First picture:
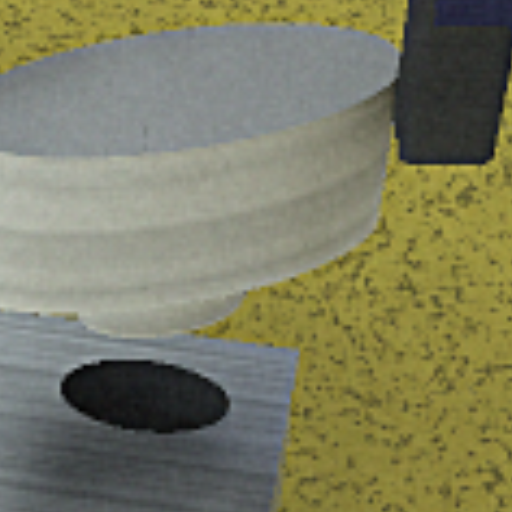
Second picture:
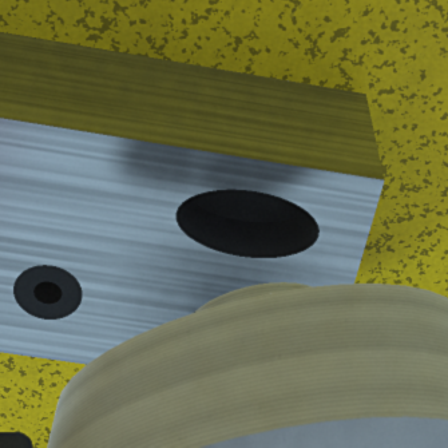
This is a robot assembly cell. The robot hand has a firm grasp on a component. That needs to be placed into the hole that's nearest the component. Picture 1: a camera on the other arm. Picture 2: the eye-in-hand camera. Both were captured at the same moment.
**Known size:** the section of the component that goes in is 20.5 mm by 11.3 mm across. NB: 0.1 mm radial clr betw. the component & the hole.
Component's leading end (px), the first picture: [161, 304]
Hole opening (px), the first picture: [144, 395]
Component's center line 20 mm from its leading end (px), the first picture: [171, 164]
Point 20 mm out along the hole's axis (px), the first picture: [150, 278]
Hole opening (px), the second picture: [247, 224]
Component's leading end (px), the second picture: [257, 320]
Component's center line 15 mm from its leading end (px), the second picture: [260, 404]
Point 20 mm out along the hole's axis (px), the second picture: [246, 320]
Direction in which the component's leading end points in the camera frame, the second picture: [-0.03, -0.37, 0.93]
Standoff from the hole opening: 17.8 mm
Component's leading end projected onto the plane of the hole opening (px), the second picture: [256, 235]
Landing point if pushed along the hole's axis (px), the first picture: [155, 408]
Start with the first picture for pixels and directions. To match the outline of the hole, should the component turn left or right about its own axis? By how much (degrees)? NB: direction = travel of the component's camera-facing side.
26° left
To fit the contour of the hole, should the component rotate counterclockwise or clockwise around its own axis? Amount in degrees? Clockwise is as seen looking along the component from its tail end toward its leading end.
26° clockwise
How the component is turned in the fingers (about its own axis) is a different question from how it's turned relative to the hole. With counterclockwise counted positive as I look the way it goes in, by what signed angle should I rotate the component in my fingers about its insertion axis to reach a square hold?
-16°
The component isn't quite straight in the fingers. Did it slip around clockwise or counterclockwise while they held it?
It slipped around counterclockwise, 16 degrees.
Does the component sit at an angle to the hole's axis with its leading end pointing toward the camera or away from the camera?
Toward
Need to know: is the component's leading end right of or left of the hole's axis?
Right
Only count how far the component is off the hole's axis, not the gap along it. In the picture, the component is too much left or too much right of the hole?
Too much right
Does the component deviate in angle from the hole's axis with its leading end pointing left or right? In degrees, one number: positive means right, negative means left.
-1
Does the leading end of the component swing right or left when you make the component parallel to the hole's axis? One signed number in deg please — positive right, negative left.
1
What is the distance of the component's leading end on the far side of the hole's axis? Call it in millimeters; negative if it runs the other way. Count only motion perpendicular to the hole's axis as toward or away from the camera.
-1.9
